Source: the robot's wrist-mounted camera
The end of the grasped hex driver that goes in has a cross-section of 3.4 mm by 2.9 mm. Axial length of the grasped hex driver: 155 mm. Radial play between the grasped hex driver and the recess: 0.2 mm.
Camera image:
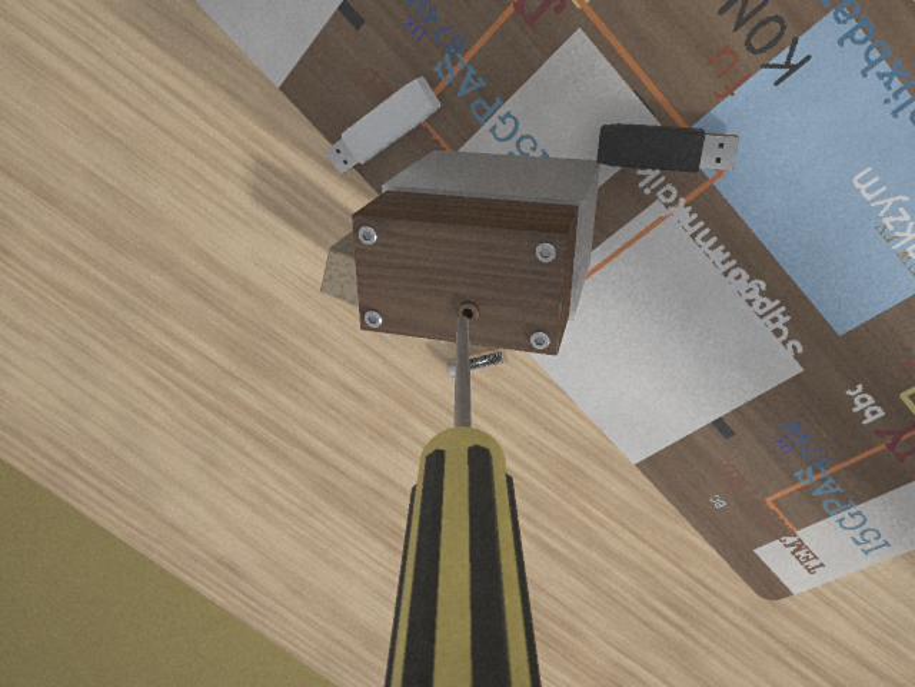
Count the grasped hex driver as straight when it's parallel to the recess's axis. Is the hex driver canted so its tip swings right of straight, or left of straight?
Left
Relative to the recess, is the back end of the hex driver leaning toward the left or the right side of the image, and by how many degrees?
Toward the right side, 15 degrees
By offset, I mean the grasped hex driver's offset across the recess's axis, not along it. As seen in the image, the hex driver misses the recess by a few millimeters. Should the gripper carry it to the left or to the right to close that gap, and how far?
To the left, 2.6 mm
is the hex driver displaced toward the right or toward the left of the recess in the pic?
toward the right
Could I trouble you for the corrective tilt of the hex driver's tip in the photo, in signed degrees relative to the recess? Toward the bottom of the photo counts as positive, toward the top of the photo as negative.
-9°
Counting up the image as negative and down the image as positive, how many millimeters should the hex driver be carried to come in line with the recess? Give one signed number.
+5.0 mm
